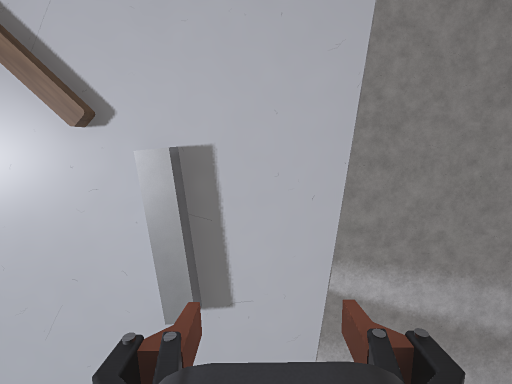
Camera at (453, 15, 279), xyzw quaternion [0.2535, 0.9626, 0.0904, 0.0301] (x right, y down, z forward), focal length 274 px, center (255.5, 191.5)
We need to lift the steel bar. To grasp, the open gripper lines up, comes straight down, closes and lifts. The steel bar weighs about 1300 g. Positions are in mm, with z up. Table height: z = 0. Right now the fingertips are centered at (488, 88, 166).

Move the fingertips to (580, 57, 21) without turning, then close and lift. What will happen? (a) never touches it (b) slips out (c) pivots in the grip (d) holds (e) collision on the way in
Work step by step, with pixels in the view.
Open fingertips: (137, 241) and (201, 239)
Their height above the table: 21 mm
Way in: clear.
The fingers overlap it by 8 mm from their tips.
Width at the pads: 33 mm
Once gripped, the pads press on it about 5° from head-on.
Weight: about 1300 g
Center of mass: (171, 236), 2 mm horizontally from the middle of where it's gripped
The pads can hold that.
Answer: d

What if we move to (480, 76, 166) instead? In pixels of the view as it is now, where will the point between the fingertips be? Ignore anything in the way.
(274, 289)
